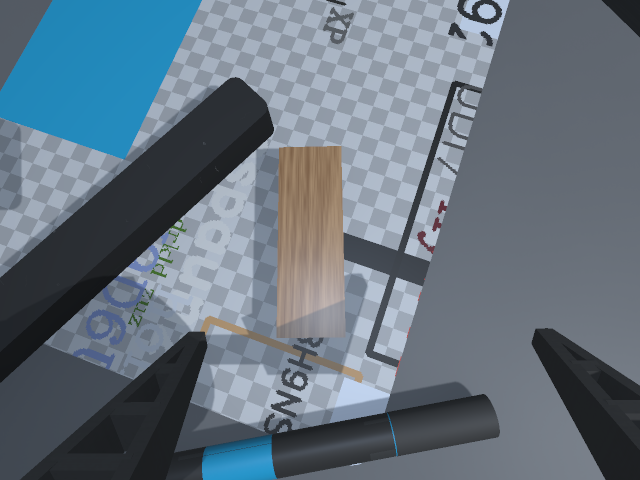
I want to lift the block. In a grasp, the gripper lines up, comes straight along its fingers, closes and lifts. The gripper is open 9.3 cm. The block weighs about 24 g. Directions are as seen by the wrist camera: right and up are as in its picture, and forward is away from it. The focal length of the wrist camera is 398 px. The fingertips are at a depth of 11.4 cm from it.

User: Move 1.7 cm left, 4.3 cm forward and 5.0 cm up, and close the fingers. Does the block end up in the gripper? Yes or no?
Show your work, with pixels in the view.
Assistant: Open fingertips: (192, 186) and (429, 181)
Their height above the table: 3.4 cm
Way in: clear.
Between the pads: nothing. They close 1.8 cm short of it.
Answer: No
